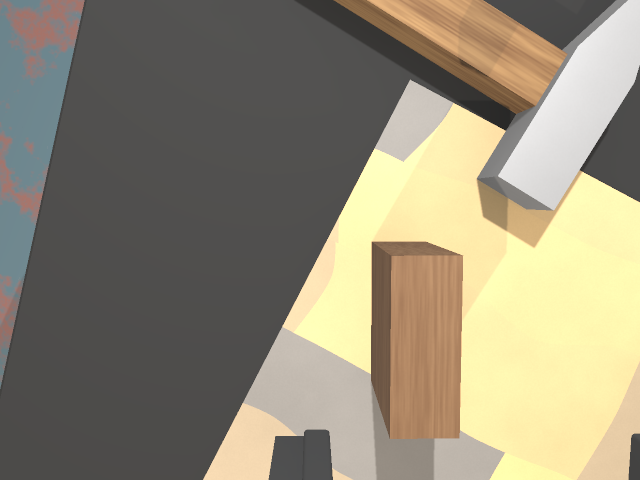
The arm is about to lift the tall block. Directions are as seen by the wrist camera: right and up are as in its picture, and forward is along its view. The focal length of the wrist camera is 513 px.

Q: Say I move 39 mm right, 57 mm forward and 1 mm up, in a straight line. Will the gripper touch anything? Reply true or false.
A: false
